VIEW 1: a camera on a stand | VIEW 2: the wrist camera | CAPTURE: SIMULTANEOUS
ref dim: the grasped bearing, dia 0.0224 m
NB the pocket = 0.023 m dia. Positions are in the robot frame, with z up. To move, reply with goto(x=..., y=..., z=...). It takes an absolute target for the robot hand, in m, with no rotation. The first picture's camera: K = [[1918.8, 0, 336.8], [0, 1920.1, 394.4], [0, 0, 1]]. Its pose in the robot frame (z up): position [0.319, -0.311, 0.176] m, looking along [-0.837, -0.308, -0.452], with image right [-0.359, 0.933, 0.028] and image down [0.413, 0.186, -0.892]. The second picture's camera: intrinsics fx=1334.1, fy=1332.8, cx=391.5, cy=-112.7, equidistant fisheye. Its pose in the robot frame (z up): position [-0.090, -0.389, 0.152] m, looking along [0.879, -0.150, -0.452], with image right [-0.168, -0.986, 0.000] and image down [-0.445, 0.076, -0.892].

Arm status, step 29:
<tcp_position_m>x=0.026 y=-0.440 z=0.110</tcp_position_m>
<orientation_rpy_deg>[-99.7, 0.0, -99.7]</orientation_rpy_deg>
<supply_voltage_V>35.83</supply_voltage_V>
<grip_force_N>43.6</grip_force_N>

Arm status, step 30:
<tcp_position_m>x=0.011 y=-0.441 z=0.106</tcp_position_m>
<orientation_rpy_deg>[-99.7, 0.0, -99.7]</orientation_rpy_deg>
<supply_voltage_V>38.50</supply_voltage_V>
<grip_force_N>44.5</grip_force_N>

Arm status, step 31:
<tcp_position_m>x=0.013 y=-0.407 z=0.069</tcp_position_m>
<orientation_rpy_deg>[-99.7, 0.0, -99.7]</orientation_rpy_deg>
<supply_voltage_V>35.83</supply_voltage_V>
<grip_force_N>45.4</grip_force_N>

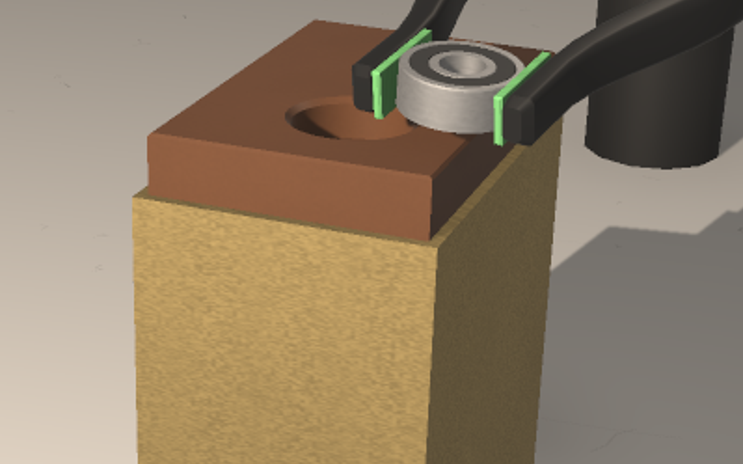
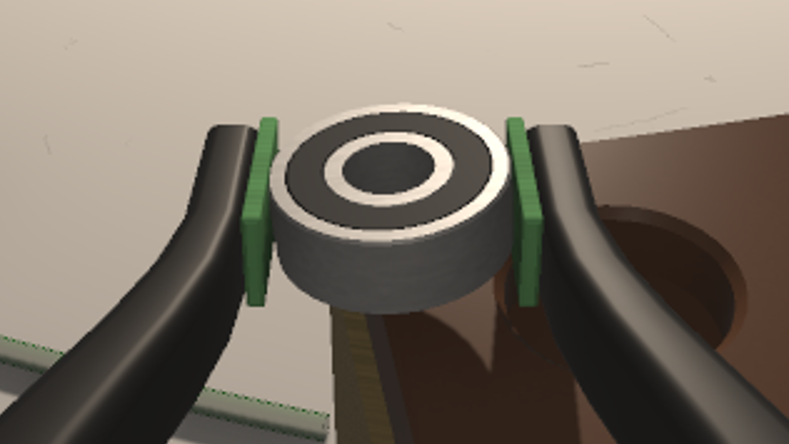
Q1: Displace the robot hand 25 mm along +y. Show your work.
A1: Now at x=0.013 y=-0.407 z=0.069
Move by x=0.000 y=0.025 z=0.000
x: 0.013 + 0.000 = 0.013
y: -0.407 + 0.025 = -0.382
z: 0.069 + 0.000 = 0.069
Final answer: goto(x=0.013, y=-0.382, z=0.069)
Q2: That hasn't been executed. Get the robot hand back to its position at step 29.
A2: goto(x=0.026, y=-0.440, z=0.110)
